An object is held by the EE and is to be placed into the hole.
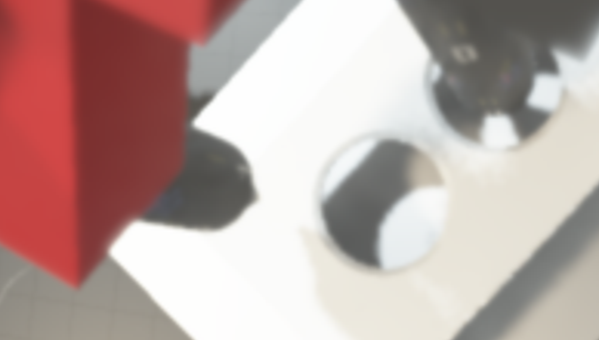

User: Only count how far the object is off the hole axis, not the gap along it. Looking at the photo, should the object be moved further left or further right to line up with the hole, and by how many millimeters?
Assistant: Further right, 18.0 mm
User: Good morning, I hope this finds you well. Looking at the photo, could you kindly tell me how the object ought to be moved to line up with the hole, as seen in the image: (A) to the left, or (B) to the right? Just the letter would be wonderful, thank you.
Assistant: B
